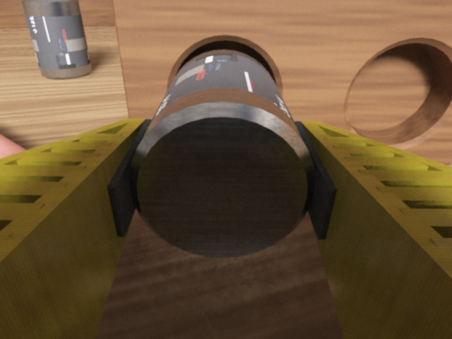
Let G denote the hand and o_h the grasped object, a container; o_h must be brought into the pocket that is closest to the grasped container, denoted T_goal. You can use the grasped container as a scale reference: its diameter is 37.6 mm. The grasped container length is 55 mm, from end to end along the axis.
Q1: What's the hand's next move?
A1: It's lined up and straight, so guide it straight in.
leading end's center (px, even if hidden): (223, 105)
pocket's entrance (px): (224, 97)
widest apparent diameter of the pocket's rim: 105 px
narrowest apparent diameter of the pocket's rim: 103 px
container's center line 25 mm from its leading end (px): (222, 135)
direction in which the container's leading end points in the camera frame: [0.01, -0.51, 0.86]
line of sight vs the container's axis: 19°
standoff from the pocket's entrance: 9.3 mm
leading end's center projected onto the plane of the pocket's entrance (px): (223, 97)
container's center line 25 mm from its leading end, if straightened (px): (222, 135)
